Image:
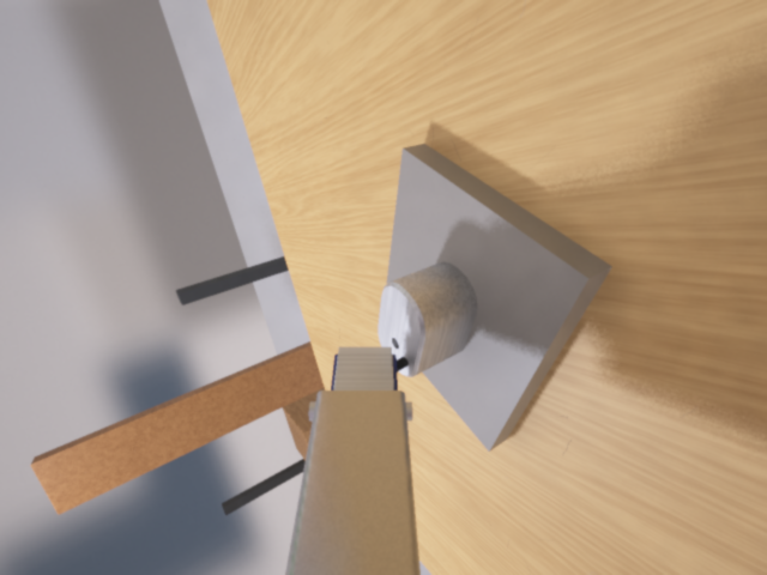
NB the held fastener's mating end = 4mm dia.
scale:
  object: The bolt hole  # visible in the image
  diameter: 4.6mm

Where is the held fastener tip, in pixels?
(405, 360)
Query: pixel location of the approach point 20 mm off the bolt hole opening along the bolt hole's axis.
(346, 366)
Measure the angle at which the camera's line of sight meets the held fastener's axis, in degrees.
70°
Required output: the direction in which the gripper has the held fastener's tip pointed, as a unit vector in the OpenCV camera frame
[0.83, -0.42, 0.35]
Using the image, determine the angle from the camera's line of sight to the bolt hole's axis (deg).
65°
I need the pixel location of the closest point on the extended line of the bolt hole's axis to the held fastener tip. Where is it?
(394, 343)
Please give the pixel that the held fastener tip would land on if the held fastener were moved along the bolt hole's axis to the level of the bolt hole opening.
(406, 360)
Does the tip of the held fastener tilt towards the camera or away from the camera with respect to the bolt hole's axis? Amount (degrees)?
Can't tell exactly from this view: somewhere between 23° towards and 5° away. I'd look again from closer, or from another side.
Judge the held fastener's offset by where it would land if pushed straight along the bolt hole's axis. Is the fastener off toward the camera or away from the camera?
toward the camera
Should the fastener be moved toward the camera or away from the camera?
away from the camera
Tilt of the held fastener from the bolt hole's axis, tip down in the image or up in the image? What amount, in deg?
Unclear from this view: probably between 28° up and 0°. I'd look again from closer, or from another side.
